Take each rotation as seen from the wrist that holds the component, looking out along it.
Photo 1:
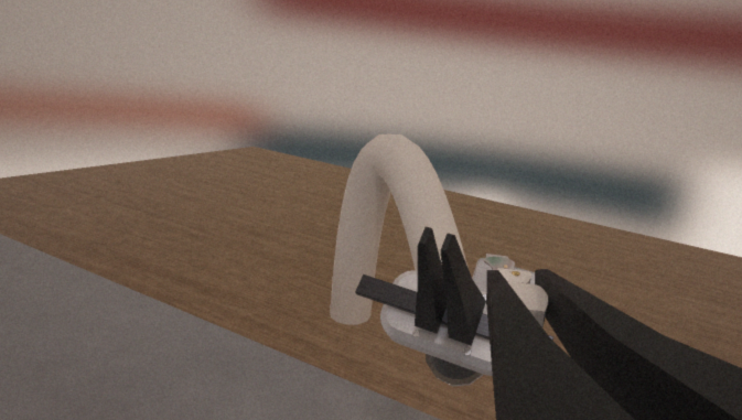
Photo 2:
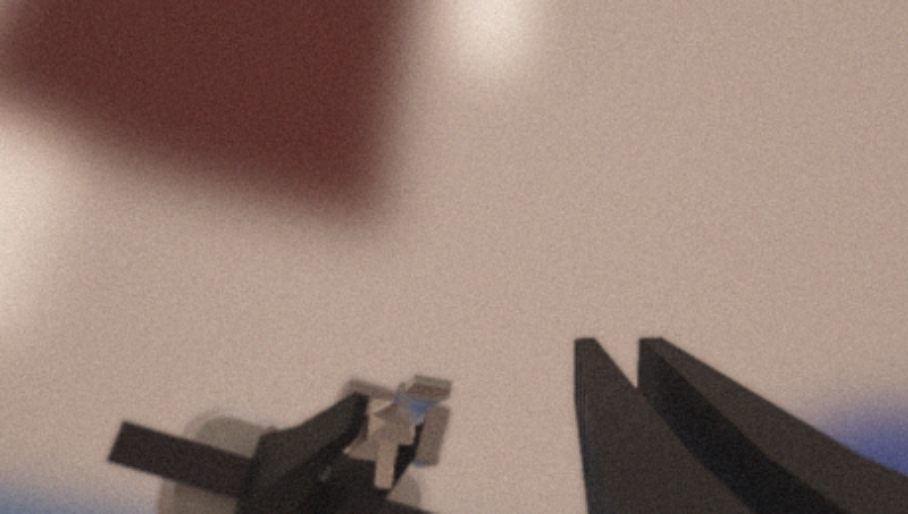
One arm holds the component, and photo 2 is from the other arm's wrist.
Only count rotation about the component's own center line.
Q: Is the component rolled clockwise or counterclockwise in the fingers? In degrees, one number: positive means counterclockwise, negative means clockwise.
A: -8
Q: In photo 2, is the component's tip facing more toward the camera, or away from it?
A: toward
